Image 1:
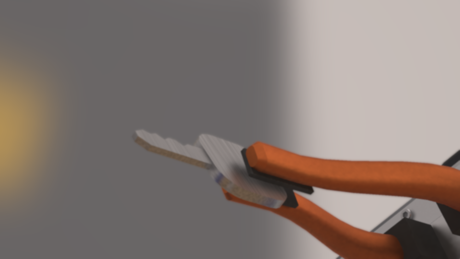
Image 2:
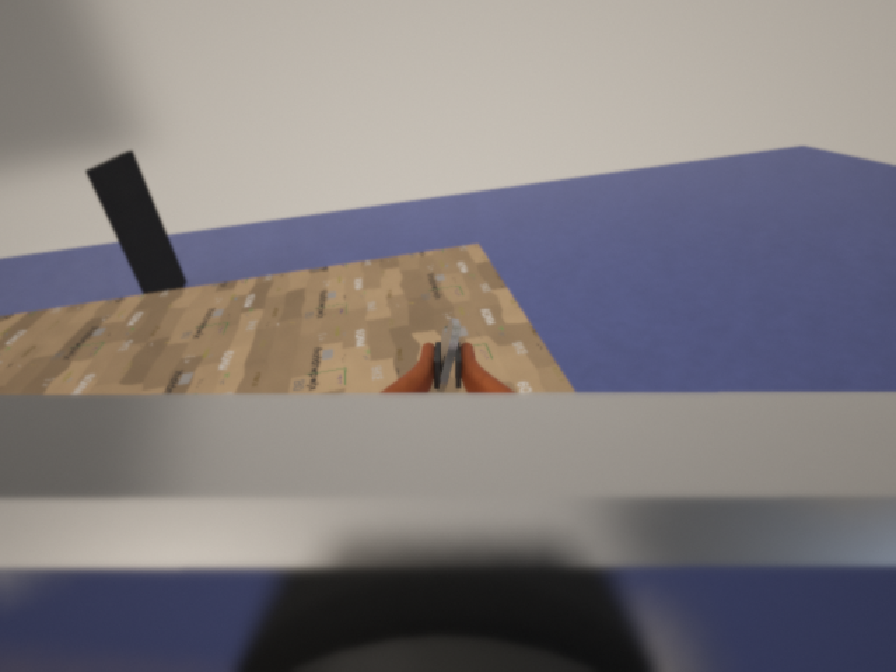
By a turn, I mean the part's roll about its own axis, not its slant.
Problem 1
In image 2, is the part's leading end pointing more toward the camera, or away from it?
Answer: away
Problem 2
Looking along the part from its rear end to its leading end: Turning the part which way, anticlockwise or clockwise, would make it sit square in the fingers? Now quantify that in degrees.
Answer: anticlockwise, 14.7 degrees
